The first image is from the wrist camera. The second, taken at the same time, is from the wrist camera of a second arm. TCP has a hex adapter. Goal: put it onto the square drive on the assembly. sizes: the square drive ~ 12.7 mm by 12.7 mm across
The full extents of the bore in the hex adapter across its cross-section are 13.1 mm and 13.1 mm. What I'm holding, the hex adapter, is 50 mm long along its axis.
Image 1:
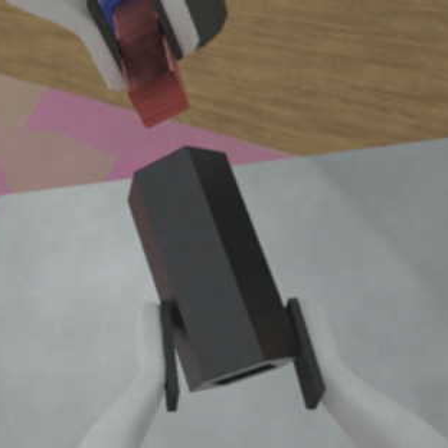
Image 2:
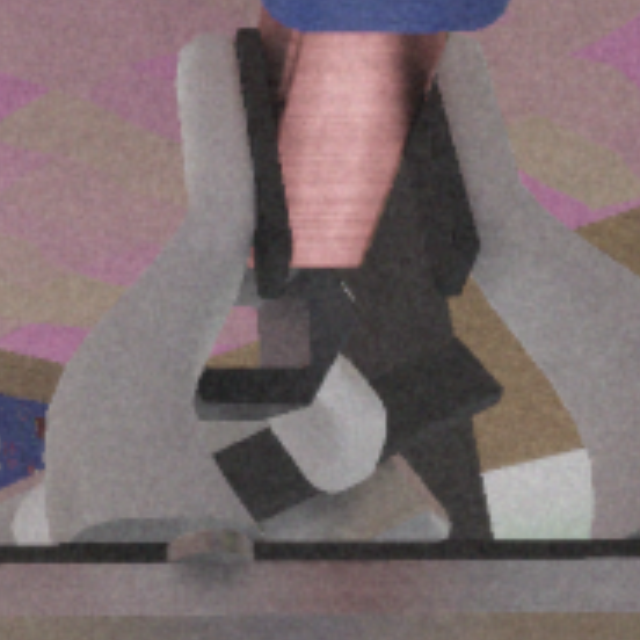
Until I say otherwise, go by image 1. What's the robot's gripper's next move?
Swing the hex adapter's tail end 5.7 degrees left and 20.1 degrees toward the camera, pivoting on its leading end. Shift the hex adapter 0.6 mm right and 2.0 mm toward the camera. Then slide it straight on.
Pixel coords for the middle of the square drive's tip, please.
[159, 100]
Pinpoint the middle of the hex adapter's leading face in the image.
[174, 176]
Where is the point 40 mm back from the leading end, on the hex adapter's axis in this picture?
[229, 333]
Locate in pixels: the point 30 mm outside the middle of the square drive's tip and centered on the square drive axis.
[178, 181]
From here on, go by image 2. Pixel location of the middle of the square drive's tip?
[295, 213]
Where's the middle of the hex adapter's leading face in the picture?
[254, 312]
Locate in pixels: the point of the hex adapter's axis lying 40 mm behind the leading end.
[222, 342]
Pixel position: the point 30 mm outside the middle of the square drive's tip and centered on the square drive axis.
[259, 341]
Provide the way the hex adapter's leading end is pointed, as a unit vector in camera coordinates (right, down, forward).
[-0.05, -0.25, -0.97]
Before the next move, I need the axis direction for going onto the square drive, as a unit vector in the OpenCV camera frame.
[-0.02, -0.58, -0.81]
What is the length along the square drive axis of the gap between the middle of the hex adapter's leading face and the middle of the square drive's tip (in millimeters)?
26.0 mm
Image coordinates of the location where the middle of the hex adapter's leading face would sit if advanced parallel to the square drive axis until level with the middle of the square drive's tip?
[284, 197]
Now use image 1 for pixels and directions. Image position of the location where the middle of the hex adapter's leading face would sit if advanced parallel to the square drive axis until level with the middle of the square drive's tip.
[158, 107]
